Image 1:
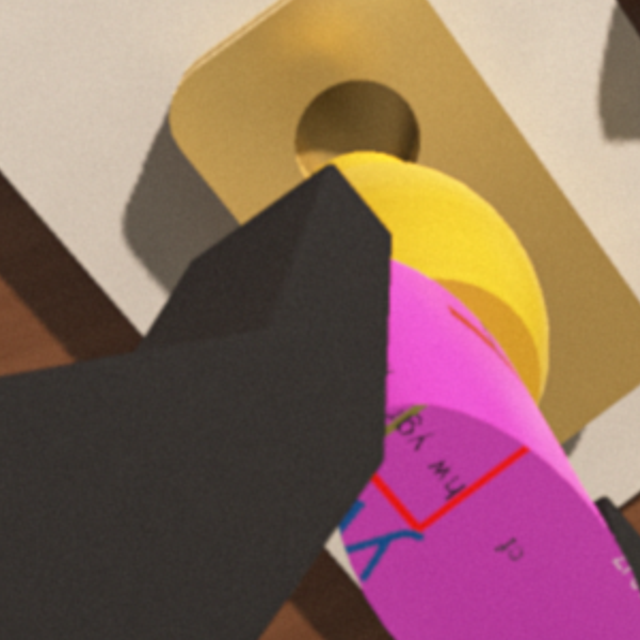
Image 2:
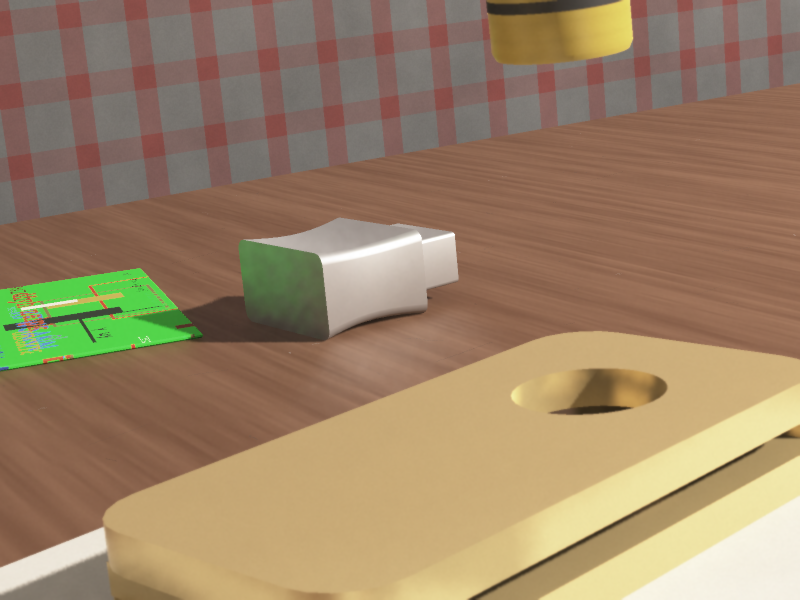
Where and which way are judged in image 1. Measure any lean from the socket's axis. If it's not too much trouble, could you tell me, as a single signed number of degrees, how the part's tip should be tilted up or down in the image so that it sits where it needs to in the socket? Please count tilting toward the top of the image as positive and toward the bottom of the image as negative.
-2°
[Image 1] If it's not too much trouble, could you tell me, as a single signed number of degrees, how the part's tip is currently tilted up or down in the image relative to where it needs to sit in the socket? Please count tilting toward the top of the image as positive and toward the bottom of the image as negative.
+2°
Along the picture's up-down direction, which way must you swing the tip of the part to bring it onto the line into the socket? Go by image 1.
Downward
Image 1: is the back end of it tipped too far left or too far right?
right
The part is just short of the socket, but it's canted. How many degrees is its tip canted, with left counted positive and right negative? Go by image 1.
+2°
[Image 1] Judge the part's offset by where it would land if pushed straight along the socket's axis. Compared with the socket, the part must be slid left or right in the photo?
Right
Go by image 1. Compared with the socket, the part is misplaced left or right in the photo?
Left
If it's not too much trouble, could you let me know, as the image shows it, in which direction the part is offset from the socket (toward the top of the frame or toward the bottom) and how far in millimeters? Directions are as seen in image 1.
Toward the top of the frame, 0.8 mm
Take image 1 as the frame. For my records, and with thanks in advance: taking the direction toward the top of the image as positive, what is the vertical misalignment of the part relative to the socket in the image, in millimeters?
+0.8 mm
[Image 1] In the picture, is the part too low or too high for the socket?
It's too high in the picture.
